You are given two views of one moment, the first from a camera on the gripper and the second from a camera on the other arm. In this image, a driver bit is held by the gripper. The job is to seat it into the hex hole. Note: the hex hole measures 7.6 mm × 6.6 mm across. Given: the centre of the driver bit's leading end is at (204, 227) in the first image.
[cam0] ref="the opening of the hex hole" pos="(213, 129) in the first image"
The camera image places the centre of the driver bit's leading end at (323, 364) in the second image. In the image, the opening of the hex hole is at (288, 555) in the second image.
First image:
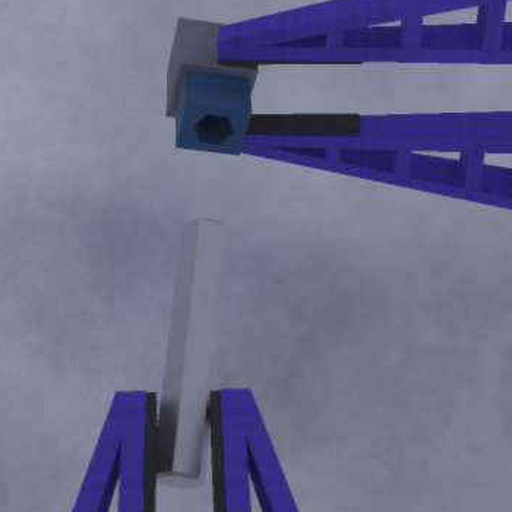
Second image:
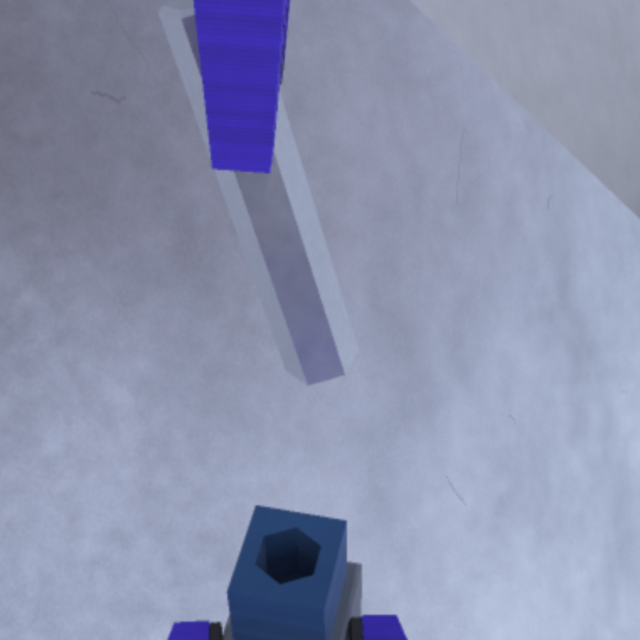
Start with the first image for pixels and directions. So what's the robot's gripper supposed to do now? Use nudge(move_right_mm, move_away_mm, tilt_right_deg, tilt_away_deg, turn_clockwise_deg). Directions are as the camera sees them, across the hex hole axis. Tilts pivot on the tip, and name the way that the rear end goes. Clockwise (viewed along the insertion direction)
nudge(2.2, 4.4, 7, -14, -9)

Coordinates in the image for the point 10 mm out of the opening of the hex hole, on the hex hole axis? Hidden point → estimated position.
(215, 168)

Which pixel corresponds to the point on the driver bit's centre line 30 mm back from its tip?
(184, 426)

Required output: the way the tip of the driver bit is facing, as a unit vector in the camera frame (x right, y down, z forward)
[0.08, -0.80, 0.60]

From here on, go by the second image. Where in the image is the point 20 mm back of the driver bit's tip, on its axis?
(264, 184)

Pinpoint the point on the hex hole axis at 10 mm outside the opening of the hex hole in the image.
(284, 498)

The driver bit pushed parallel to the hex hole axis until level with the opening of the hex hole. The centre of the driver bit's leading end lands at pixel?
(328, 537)

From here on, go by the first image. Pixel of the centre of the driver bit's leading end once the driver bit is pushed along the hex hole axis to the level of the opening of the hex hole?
(200, 111)
